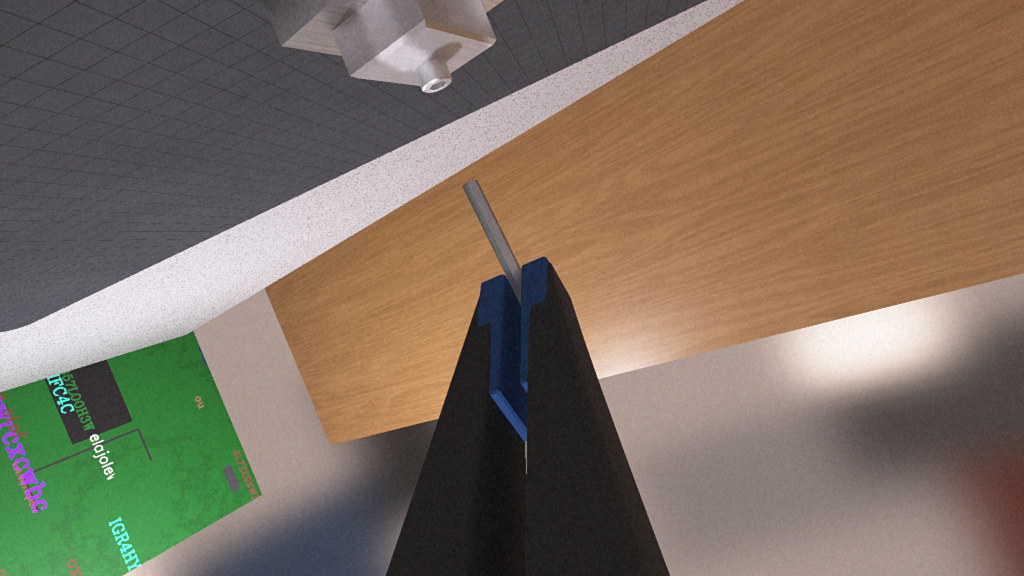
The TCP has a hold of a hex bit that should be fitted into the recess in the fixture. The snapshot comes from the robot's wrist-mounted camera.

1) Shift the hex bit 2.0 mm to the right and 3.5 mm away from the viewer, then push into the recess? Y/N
No. Swing the hex bit's rear end 4° to the left and 2° away from the viewer, pivoting on its tip. Roll it 15° anticlockwise, as seen from its rear end. Then make that move, and guide it straight in.
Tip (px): (469, 182)
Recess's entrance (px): (437, 85)
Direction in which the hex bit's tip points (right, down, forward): [-0.44, -0.90, 0.03]
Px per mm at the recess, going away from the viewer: 1.3
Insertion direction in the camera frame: [-0.38, -0.92, -0.01]
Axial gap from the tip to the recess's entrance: 26.8 mm
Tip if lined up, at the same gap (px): (477, 181)
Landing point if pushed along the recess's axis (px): (428, 84)
